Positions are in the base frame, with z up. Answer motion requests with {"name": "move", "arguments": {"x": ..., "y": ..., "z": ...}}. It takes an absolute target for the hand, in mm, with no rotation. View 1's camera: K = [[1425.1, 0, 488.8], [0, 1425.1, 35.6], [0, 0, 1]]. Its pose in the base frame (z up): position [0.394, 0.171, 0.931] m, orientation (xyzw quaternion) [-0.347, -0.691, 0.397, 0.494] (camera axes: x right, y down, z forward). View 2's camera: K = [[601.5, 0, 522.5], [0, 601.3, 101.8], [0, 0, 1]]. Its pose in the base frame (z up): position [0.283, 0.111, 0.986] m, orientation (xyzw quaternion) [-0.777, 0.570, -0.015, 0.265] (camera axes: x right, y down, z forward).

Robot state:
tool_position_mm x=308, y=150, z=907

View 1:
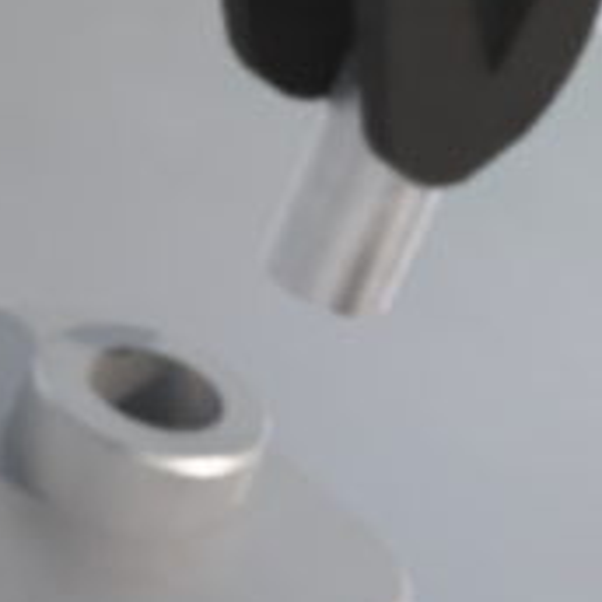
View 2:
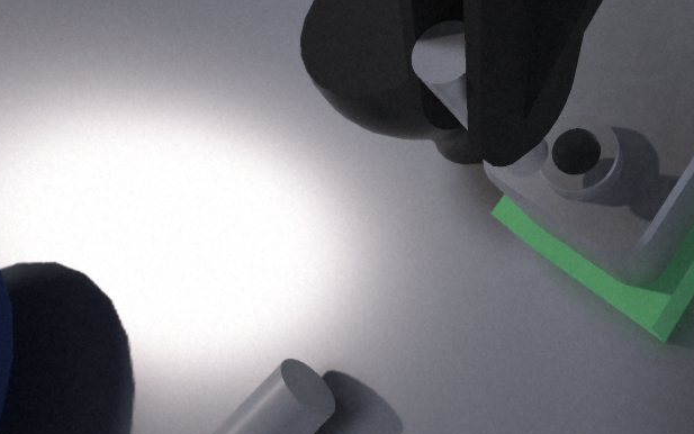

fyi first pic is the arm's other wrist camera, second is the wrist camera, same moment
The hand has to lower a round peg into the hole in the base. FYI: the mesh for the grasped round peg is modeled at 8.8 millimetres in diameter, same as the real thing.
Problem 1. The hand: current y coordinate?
150 mm
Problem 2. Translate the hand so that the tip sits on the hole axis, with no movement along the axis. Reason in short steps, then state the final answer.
Now at x=308, y=150, z=907
Move by x=6, y=-6, z=0
x: 308 + 6 = 314
y: 150 - 6 = 144
z: 907 + 0 = 907
Answer: {"name": "move", "arguments": {"x": 314, "y": 144, "z": 907}}
